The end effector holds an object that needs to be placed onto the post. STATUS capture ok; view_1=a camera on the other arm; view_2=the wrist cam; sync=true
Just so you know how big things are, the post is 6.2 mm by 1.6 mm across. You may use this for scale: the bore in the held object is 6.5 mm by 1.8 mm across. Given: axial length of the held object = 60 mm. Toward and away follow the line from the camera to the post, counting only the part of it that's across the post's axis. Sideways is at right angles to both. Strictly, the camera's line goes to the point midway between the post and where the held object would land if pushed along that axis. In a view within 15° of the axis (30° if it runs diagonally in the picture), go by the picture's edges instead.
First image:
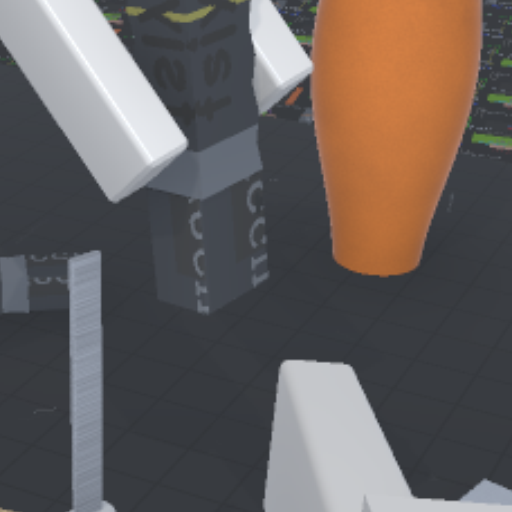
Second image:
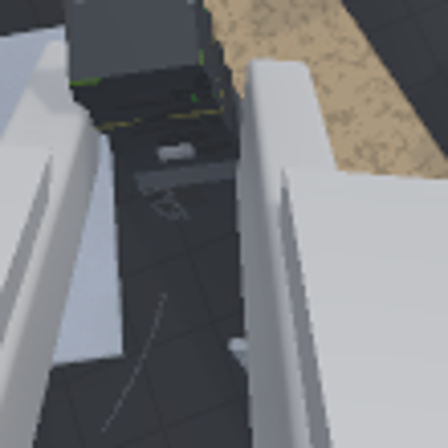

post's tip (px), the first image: [84, 256]
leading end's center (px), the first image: [213, 289]
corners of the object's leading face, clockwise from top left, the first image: [155, 300], [218, 265], [270, 279], [208, 316]
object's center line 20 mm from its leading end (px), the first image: [203, 172]
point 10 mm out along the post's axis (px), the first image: [84, 201]
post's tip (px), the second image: [251, 345]
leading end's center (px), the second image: [209, 179]
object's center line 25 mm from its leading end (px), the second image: [183, 128]
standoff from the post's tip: 1 mm
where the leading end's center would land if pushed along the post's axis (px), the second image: [210, 181]
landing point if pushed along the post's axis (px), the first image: [213, 295]
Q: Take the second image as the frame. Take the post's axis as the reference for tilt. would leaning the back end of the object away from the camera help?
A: yes
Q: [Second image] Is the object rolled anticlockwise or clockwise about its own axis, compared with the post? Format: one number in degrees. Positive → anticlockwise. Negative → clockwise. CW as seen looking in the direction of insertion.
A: 9
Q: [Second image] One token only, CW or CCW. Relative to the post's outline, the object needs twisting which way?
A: CW
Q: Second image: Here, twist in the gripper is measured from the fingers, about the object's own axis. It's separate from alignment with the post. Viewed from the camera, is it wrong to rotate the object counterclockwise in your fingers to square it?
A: Yes
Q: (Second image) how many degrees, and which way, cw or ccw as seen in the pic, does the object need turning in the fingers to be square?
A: 10° cw
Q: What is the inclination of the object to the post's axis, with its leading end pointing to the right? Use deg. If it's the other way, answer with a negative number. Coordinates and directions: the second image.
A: 0
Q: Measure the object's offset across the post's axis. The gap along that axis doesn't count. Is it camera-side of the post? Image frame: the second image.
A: No.
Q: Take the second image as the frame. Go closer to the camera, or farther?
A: Closer.
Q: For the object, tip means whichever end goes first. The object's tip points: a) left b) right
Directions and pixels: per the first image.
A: b
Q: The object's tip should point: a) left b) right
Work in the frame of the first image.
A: a
